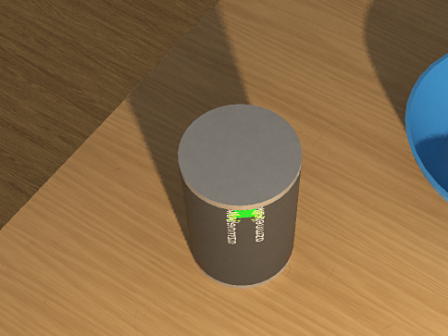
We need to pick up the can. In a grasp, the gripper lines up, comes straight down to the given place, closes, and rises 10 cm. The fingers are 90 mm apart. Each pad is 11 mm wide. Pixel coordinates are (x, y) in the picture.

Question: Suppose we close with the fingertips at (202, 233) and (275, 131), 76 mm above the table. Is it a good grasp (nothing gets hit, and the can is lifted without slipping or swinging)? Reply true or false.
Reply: true
